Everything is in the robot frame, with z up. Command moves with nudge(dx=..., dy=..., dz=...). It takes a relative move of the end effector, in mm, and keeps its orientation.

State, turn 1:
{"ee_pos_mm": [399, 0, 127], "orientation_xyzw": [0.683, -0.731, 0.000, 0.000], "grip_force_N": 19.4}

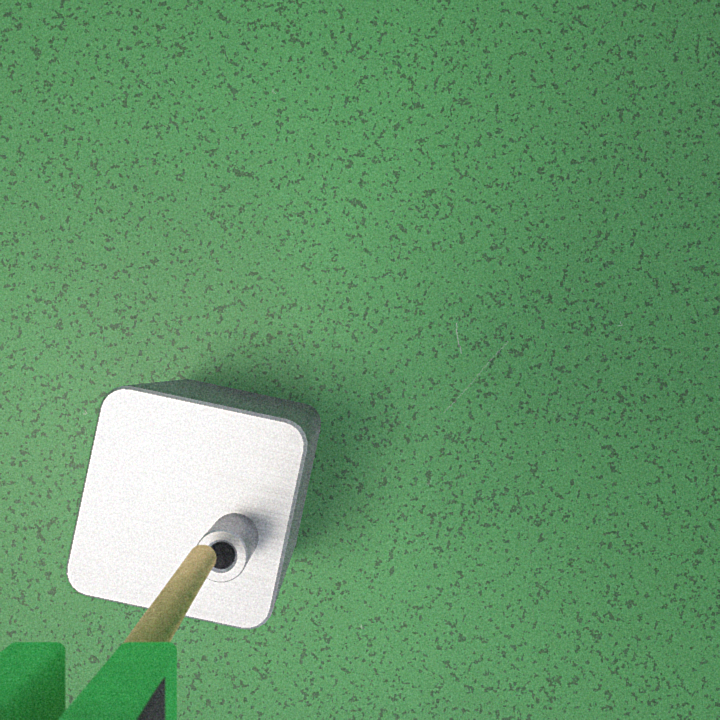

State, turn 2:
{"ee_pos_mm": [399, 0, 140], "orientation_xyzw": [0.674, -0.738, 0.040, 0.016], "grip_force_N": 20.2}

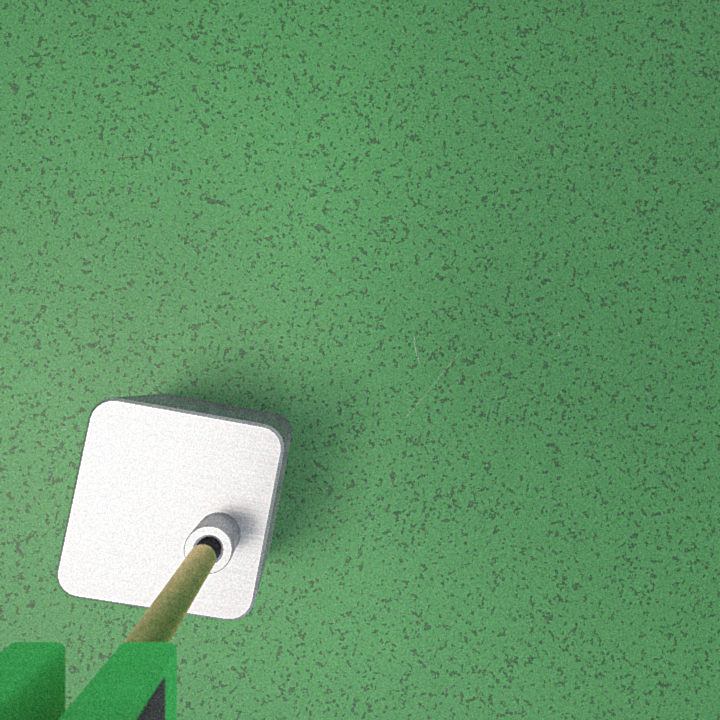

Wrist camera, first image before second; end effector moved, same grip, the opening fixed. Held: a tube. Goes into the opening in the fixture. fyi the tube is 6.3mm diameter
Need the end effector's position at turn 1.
[399, 0, 127]

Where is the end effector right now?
[399, 0, 140]
